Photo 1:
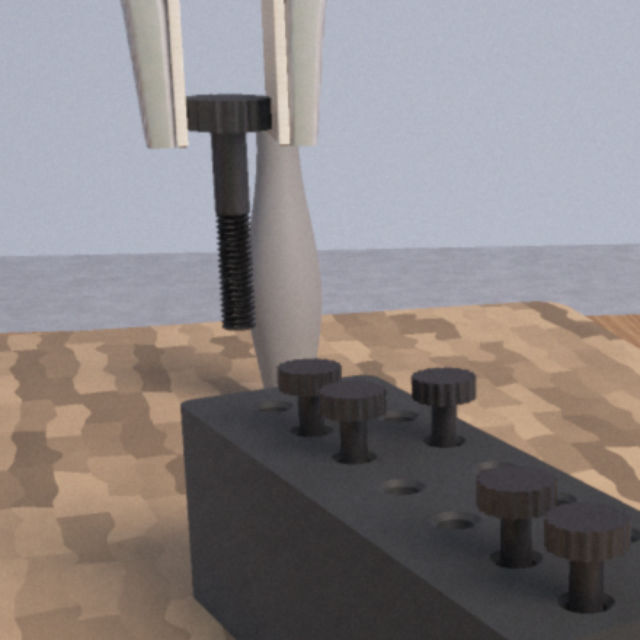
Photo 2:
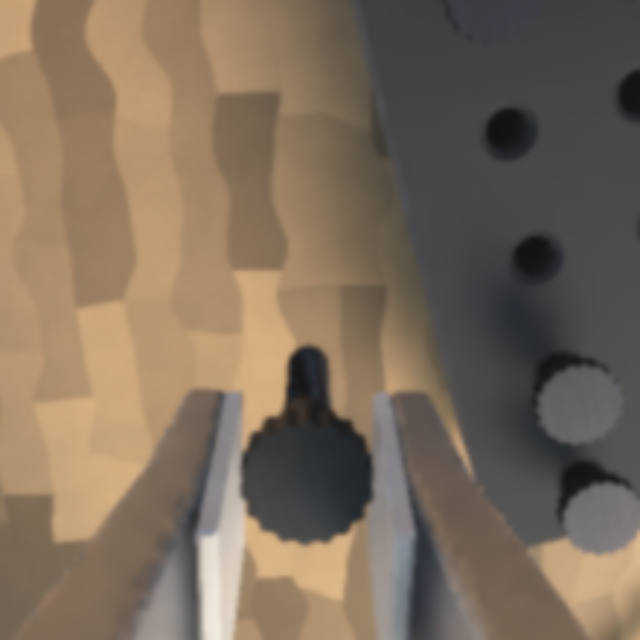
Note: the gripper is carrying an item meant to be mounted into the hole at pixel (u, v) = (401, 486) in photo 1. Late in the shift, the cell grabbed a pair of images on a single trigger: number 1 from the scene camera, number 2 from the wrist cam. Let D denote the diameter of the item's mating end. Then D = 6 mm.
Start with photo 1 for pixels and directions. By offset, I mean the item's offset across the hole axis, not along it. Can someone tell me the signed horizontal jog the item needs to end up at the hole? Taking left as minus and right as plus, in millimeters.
+29 mm
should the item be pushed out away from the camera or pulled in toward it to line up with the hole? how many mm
pushed out away from the camera, 31 mm
